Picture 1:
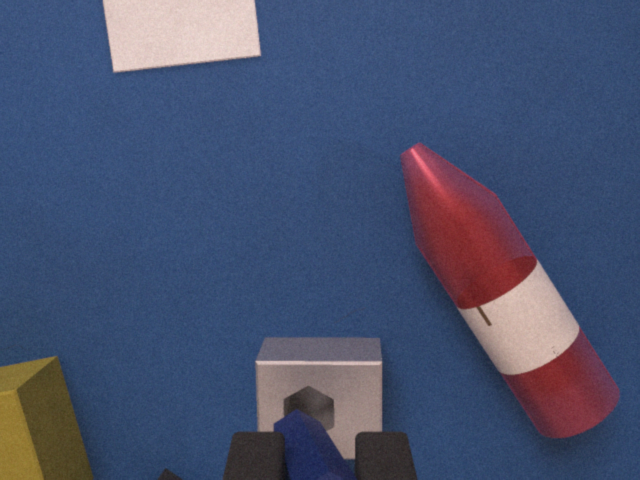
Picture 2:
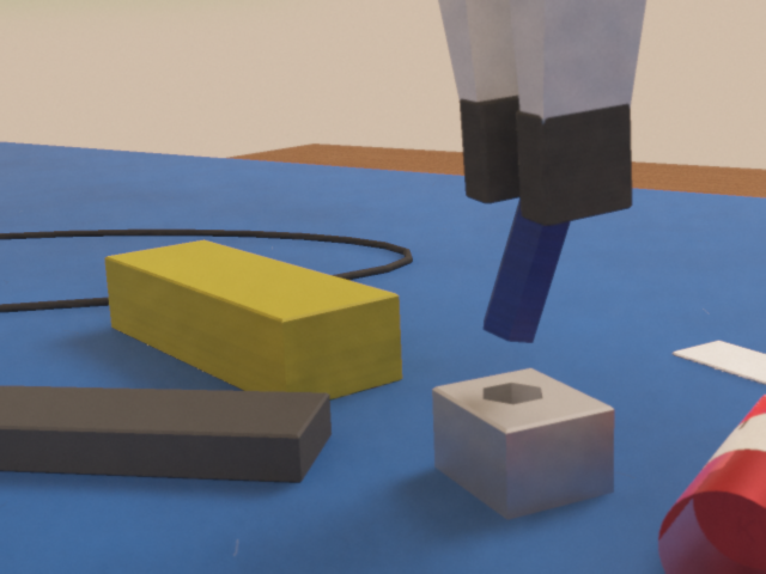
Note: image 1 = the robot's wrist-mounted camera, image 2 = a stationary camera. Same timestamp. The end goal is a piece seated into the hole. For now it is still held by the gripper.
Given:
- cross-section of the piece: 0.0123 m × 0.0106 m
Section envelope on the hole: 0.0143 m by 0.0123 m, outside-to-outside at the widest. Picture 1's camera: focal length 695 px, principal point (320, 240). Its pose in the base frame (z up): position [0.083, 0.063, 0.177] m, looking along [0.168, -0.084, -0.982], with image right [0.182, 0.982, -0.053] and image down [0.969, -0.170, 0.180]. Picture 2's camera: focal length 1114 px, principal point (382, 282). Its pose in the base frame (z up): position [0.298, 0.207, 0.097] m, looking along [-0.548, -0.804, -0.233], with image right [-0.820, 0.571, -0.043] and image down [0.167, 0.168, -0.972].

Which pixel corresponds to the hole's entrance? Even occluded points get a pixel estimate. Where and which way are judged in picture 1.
(308, 413)
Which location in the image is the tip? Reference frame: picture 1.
(297, 436)
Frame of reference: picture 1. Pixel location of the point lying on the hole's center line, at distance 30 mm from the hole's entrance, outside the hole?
(298, 476)
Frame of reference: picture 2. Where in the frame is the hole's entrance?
(512, 393)
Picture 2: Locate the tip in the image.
(507, 331)
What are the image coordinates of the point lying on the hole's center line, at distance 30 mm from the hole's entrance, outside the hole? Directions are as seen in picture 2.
(510, 253)
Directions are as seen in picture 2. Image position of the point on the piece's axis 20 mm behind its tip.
(534, 242)
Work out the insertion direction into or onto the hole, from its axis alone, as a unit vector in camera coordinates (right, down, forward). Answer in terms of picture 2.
[0.04, 0.97, 0.23]
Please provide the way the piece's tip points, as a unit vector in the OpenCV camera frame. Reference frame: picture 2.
[-0.24, 0.92, 0.30]
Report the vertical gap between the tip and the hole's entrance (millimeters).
13.0 mm
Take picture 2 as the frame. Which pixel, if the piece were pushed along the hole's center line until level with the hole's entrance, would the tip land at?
(508, 390)
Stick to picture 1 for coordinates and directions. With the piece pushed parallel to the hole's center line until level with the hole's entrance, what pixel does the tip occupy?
(301, 412)
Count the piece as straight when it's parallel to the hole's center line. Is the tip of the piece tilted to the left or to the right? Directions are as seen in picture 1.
The tip is tilted to the left.
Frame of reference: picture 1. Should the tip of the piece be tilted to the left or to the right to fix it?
The tip should be tilted to the right.
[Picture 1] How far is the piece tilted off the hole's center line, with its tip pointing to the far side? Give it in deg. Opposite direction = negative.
14.9
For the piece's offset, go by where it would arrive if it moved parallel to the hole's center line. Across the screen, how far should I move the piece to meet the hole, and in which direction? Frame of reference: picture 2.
0.7 mm to the right
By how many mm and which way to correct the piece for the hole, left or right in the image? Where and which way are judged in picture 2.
0.7 mm right
